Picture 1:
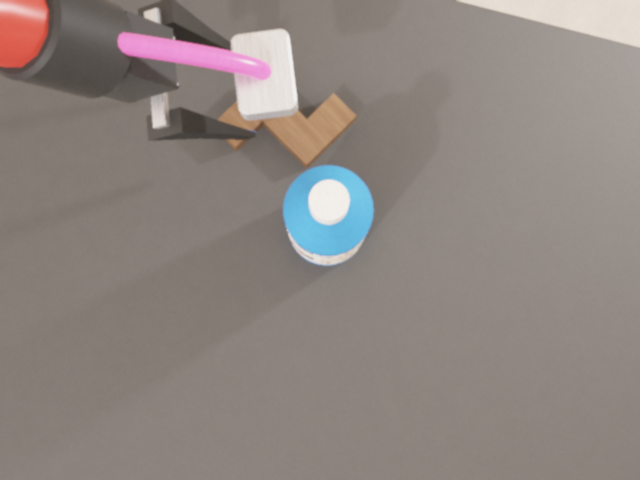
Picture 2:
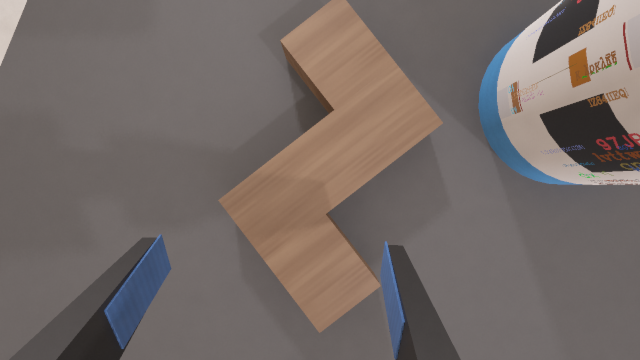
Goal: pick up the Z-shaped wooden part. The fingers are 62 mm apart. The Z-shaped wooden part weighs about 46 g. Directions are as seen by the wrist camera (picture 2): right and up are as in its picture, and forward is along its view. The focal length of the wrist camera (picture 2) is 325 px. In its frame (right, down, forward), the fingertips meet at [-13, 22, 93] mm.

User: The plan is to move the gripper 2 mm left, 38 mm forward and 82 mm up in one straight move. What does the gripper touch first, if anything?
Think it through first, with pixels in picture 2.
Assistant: Path of the gripper's tip: [273, 255] to [281, 29]
Height above the table: 45 mm to 9 mm
After 61 mm, a finger hits the Z-shaped wooden part at [364, 106].
Answer: The Z-shaped wooden part

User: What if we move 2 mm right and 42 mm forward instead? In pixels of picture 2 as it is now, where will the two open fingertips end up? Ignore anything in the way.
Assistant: [218, 229] and [367, 234]

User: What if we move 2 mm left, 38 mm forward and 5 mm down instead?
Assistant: [205, 243] and [358, 247]

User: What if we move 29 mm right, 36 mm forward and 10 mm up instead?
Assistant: [283, 206] and [438, 211]

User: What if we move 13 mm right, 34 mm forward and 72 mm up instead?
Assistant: [241, 49] and [399, 51]
